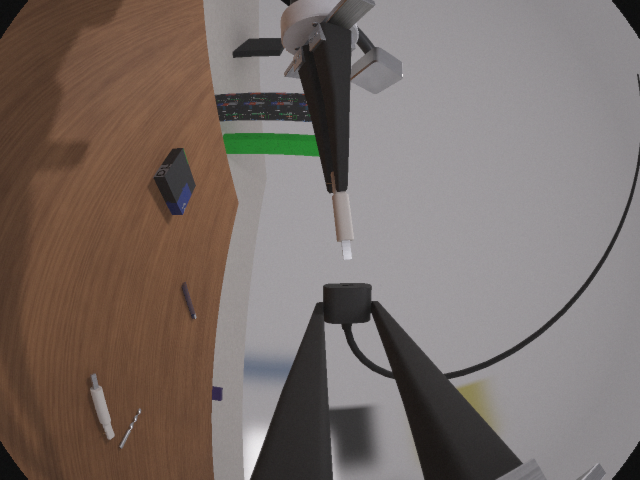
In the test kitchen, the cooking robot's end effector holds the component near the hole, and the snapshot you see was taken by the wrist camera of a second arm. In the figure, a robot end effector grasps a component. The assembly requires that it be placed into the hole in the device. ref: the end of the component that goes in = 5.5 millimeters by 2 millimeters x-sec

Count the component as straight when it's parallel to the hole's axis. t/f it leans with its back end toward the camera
false
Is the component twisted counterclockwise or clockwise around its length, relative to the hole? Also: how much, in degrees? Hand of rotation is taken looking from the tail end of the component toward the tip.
Unclear from this view: somewhere between 14° clockwise and 42° counterclockwise. I'd look again from closer, or from another side.
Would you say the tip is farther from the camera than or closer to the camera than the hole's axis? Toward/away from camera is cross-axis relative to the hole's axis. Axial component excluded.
farther
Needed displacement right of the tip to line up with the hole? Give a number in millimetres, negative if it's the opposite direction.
0
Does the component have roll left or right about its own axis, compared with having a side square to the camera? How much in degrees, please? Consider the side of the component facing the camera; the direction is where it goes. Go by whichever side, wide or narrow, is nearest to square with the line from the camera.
Can't tell exactly from this view: somewhere between 22° left and 33° right. I'd look again from closer, or from another side.
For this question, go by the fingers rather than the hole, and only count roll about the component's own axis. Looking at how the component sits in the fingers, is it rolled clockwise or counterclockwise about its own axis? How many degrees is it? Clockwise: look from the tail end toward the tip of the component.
Can't tell exactly from this view: somewhere between 45° clockwise and 10° counterclockwise. I'd look again from closer, or from another side.
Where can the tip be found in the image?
[347, 259]
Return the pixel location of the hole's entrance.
[347, 285]
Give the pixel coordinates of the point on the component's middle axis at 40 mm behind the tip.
[340, 200]
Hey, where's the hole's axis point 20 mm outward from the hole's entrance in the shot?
[348, 249]
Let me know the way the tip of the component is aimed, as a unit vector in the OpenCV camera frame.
[0.10, 0.98, -0.15]
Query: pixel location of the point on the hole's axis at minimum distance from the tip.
[347, 263]
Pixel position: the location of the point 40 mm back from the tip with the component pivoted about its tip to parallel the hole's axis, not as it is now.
[347, 198]
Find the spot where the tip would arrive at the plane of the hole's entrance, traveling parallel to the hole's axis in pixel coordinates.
[347, 278]
